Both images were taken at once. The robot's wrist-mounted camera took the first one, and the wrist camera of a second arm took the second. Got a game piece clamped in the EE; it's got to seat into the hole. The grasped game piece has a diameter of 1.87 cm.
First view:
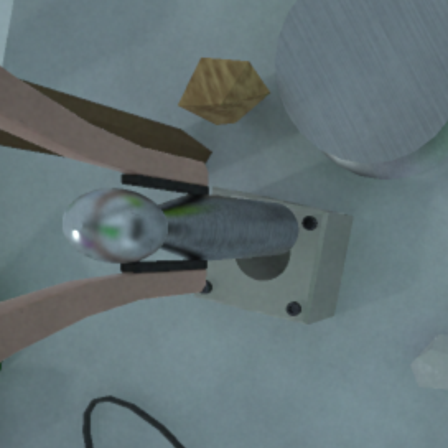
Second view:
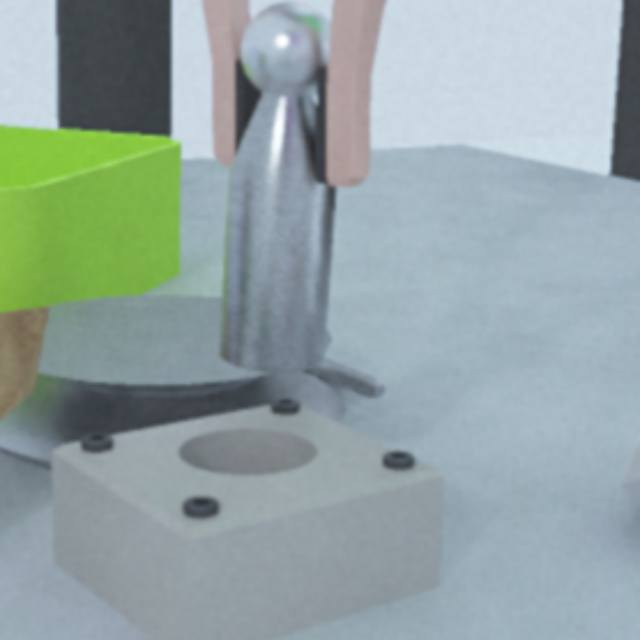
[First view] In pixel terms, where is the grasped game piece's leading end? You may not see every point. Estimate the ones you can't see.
(273, 229)
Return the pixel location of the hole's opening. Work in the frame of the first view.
(262, 251)
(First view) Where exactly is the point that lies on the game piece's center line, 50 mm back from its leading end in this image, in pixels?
(135, 226)
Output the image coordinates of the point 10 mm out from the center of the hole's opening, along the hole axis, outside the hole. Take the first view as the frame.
(242, 251)
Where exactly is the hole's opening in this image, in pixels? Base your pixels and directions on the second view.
(248, 450)
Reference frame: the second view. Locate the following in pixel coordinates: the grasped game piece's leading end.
(272, 358)
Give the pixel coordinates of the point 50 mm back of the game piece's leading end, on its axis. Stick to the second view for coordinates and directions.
(289, 73)
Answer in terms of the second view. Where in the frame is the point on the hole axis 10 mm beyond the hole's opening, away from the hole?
(249, 393)
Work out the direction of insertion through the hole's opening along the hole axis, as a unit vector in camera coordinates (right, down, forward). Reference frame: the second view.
[-0.05, 0.97, 0.22]
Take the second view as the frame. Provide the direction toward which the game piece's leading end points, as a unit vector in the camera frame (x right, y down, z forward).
[-0.09, 0.97, 0.21]
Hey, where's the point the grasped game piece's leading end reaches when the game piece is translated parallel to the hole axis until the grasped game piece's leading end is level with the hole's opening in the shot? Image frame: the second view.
(270, 421)
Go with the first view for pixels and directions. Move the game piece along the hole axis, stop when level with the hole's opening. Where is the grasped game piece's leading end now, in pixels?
(294, 230)
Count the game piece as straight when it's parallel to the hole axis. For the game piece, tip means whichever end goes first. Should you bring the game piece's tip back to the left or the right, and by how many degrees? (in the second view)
The right, 2°
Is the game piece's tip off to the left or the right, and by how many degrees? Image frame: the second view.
The left, 2°
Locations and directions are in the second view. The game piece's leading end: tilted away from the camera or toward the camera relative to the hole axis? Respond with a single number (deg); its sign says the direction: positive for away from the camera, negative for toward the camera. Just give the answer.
0
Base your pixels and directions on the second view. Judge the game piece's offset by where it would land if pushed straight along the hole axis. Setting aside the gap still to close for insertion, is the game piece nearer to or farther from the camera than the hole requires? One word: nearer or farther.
farther
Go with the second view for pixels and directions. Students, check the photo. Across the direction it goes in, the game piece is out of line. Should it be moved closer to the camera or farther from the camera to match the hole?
Closer
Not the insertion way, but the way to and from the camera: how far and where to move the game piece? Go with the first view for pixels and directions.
13 mm farther from the camera
